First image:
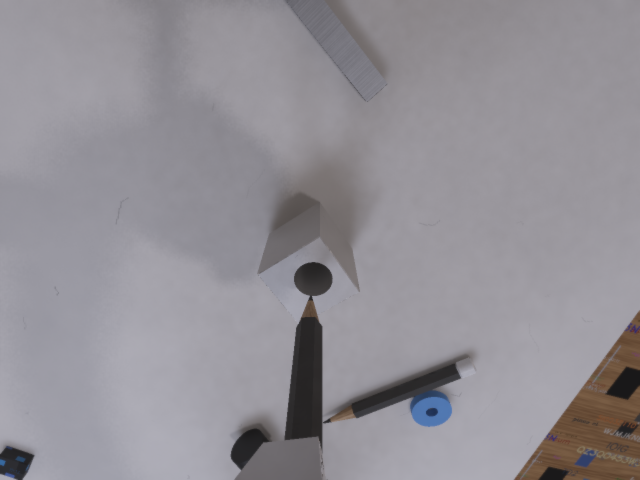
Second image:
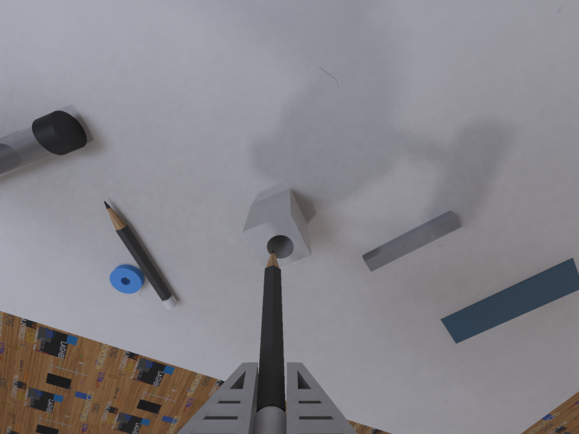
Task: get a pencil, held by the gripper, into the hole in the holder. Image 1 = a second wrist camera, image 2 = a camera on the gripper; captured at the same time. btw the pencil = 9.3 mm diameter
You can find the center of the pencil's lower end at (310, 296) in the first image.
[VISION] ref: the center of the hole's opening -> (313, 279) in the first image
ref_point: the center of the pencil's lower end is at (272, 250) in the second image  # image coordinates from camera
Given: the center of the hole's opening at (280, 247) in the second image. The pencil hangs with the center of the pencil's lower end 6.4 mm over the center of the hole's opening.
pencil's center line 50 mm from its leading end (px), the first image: (306, 381)
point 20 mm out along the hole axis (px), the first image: (312, 305)
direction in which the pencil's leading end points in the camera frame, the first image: [0.00, -0.36, 0.93]
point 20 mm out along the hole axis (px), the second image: (279, 266)
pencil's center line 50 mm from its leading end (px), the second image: (272, 312)
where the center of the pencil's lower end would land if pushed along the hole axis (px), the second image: (273, 244)
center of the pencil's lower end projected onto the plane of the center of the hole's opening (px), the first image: (311, 288)

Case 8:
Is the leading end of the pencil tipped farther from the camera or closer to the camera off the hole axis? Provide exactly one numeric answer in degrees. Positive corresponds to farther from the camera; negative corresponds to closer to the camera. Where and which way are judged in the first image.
+2

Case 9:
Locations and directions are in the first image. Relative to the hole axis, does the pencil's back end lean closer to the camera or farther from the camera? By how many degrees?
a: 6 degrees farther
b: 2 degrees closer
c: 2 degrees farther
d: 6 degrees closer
b

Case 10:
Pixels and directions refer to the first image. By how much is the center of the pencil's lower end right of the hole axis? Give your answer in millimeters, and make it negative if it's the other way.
-0.8

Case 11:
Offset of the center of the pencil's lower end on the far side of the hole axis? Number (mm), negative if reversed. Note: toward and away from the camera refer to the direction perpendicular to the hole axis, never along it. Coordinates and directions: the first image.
+4.4

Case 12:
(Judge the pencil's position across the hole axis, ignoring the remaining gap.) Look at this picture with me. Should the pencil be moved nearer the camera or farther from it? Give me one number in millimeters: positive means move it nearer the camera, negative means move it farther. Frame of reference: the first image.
+4.4 mm
